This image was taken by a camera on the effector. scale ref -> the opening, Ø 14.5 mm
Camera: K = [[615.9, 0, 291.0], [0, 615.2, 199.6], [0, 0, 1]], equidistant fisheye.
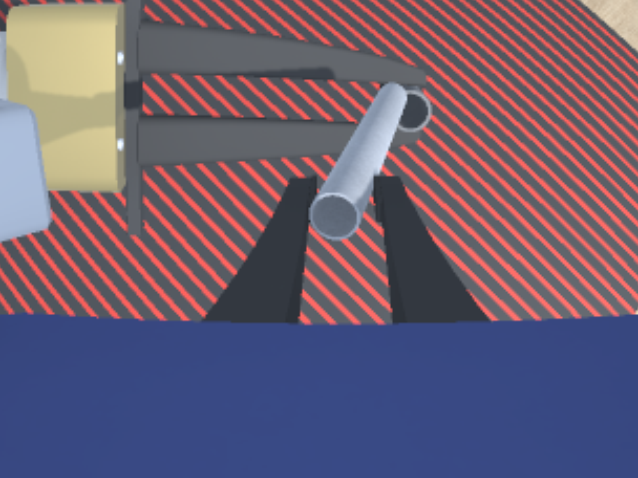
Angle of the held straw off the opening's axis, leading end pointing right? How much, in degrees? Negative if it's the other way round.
11

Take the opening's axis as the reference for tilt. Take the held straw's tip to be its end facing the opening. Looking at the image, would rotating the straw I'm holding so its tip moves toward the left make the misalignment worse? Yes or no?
No

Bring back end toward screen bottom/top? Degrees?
Toward screen top, 4°

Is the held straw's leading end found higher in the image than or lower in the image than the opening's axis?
Higher

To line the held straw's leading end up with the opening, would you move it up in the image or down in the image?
Down
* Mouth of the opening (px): (410, 111)
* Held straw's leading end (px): (392, 97)
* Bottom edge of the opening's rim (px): (409, 128)
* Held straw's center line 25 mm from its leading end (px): (383, 114)
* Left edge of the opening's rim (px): (392, 110)
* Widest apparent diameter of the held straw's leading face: 29 px
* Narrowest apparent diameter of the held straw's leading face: 28 px
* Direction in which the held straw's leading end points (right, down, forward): [0.26, -0.38, 0.89]
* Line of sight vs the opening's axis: 13 degrees
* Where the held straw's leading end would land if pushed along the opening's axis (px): (386, 86)
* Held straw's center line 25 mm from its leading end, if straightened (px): (399, 109)
